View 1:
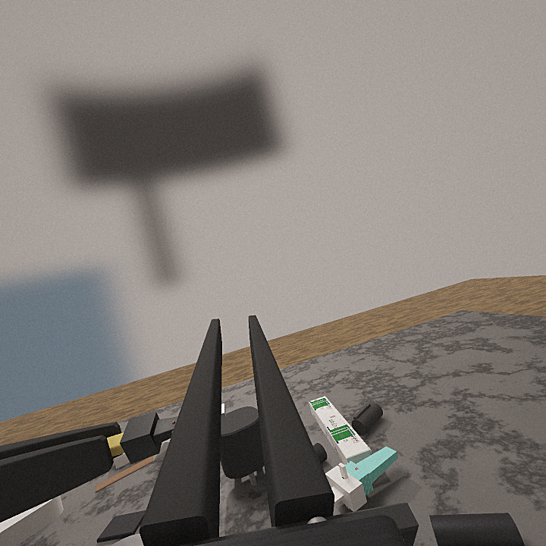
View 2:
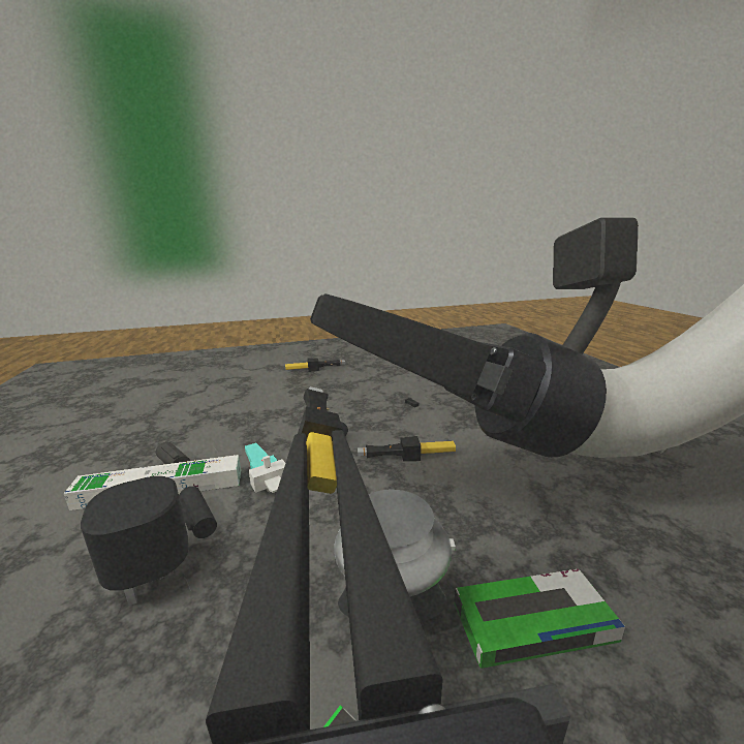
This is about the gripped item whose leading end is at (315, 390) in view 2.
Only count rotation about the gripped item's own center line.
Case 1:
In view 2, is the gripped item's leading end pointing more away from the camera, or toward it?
Away
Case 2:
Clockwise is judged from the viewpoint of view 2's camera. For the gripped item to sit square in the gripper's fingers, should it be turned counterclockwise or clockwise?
Counterclockwise
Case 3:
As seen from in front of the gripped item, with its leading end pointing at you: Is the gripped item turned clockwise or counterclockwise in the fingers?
Counterclockwise
